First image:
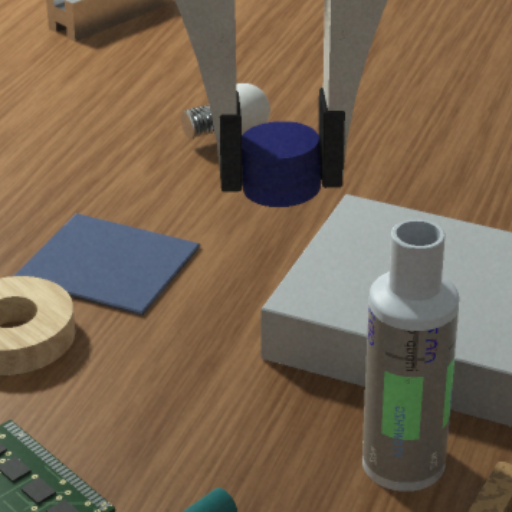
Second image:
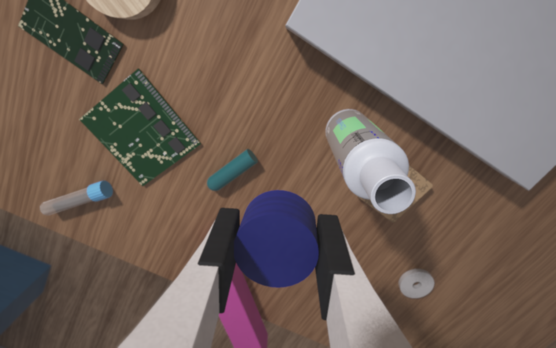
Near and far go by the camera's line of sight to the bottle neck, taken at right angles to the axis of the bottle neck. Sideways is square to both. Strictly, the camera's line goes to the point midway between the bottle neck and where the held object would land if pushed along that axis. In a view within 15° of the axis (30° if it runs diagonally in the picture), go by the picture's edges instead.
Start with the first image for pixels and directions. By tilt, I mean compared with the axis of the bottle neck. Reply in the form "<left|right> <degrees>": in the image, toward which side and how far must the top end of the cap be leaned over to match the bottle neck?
right 3

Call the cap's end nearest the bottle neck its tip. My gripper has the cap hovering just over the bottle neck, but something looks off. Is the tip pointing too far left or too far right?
Too far right.

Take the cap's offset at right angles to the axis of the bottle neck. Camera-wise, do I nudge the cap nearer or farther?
farther

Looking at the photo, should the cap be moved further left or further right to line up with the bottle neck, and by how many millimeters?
Further right, 41.4 mm
